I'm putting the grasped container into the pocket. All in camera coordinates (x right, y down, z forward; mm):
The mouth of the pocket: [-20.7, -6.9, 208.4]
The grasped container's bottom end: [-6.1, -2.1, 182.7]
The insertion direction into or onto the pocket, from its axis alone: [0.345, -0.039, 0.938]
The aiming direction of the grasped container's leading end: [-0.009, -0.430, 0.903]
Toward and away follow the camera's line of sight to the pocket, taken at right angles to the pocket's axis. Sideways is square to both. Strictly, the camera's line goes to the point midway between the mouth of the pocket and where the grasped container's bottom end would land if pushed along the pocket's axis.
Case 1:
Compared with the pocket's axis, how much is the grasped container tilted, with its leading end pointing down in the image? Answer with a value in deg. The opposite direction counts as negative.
-24
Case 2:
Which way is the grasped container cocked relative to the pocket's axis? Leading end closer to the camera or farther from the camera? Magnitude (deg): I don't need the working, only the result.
farther, 20°
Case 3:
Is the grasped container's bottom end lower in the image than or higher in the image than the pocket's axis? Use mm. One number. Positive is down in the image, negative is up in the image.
+4.7
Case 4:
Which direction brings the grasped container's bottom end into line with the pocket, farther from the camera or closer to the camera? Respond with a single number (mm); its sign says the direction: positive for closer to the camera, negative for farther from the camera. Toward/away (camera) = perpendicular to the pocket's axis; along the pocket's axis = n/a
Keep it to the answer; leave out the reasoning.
-22.5
